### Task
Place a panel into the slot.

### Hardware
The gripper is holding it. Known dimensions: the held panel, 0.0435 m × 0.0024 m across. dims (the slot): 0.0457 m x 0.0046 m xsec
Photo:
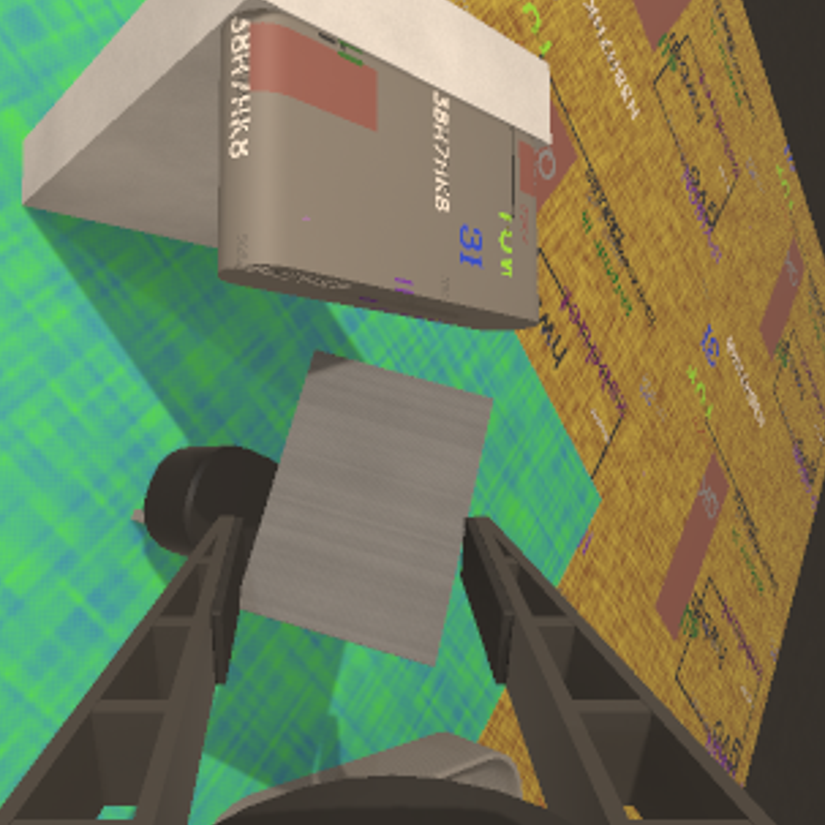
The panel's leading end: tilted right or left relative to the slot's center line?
right
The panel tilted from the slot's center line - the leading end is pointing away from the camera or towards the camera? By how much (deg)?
away, 16°
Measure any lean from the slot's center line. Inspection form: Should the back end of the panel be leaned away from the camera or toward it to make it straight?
The back end should be leaned 16° away from the camera.
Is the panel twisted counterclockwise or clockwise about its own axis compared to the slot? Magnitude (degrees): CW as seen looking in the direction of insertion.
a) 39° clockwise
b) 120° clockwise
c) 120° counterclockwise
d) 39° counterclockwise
d
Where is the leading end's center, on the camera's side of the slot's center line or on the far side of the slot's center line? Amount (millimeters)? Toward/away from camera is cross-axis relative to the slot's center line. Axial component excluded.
Hard to tell from this view: probably between 2.0 mm to the far side and 14.0 mm to the far side. A closer look or another angle would help.
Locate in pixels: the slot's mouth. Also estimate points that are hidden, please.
(402, 304)
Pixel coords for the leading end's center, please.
(403, 375)
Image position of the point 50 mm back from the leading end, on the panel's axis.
(347, 584)
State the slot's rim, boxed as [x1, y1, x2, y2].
[320, 287, 473, 319]
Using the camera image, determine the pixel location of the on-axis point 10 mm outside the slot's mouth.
(402, 347)
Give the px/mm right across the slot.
4.3
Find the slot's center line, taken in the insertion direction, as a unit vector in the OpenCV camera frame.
[0.00, -1.00, 0.07]
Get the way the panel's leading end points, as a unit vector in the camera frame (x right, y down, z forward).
[0.27, -0.91, 0.30]
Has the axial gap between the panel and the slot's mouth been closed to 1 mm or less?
no
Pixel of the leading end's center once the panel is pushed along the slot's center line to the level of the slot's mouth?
(402, 308)
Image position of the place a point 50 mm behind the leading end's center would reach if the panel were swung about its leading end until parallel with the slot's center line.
(404, 589)
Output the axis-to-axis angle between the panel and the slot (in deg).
21°
